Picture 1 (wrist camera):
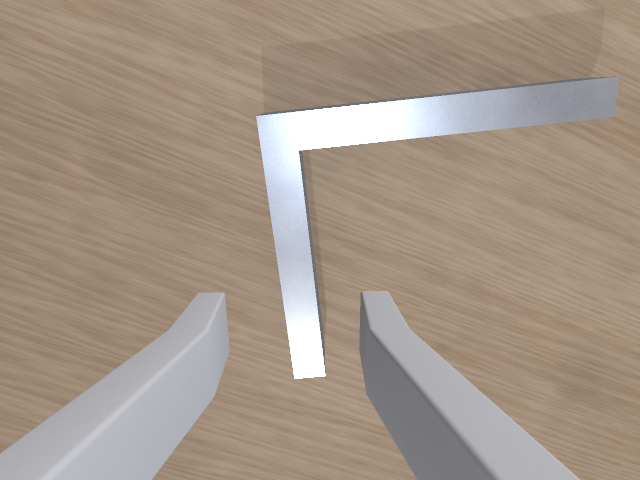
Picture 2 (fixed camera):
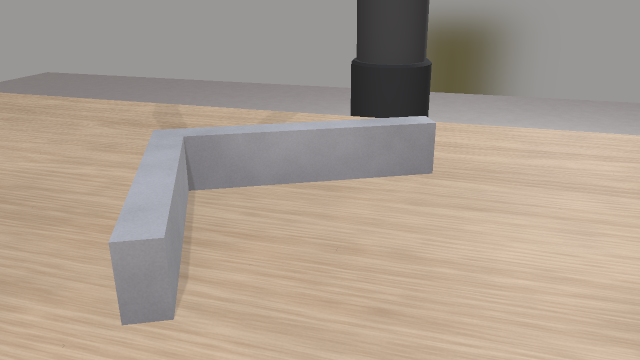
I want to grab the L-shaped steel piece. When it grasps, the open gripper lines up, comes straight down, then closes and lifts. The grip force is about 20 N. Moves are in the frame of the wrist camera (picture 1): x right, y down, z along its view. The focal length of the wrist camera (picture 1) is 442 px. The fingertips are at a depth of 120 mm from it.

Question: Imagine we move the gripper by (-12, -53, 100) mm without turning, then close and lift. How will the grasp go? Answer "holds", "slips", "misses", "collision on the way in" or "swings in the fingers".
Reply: holds

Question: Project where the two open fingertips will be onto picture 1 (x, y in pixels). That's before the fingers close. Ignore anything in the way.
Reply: (245, 178) and (317, 177)
